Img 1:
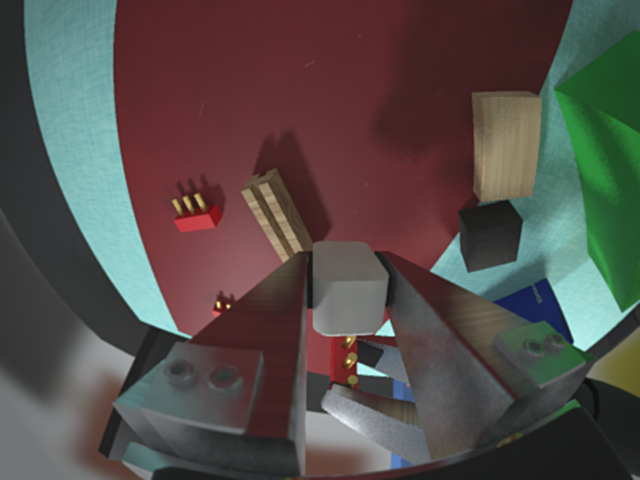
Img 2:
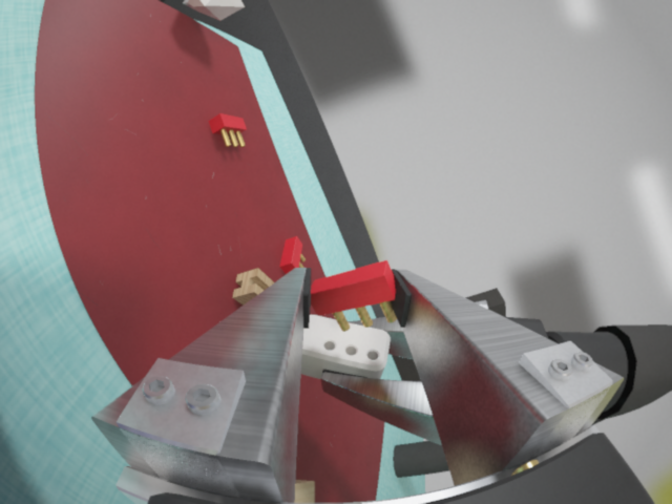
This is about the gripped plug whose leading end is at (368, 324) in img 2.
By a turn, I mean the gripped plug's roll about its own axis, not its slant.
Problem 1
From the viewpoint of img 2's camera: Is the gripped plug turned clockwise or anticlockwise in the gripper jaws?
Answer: clockwise

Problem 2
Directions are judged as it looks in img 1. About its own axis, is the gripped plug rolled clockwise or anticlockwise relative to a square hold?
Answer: anticlockwise

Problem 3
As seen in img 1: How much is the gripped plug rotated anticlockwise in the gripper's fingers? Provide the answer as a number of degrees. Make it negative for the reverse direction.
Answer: 19
